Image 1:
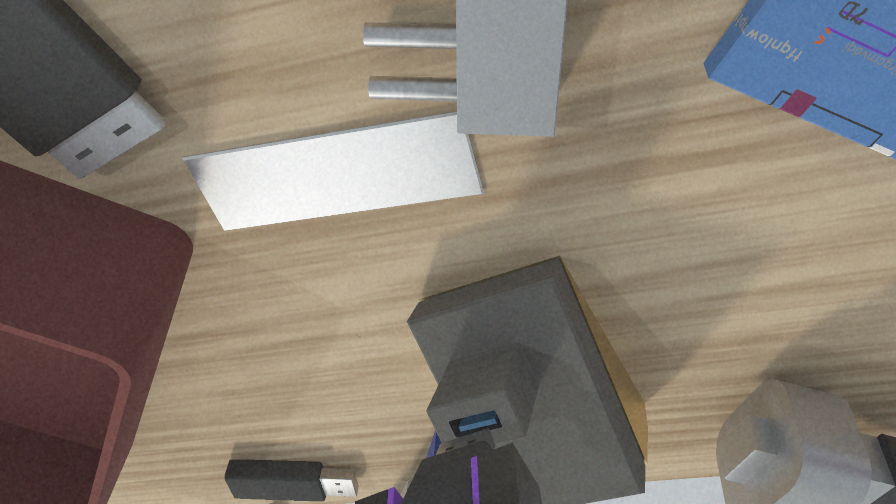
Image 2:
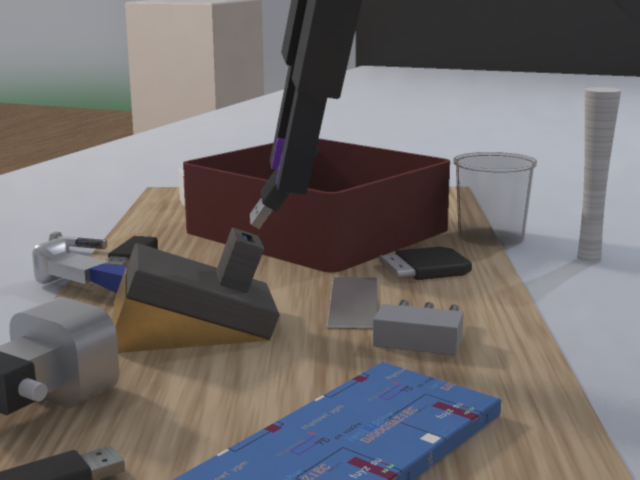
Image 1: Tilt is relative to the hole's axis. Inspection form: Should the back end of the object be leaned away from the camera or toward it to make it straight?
The back end should be leaned 15.4° away from the camera.
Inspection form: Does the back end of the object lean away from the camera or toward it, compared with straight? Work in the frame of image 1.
The back end leans 15.4° toward the camera.
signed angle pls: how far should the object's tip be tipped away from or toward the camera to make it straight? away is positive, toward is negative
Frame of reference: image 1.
-15.4°
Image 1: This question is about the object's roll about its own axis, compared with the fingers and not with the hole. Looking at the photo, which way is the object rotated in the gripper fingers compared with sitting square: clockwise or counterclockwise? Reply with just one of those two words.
clockwise
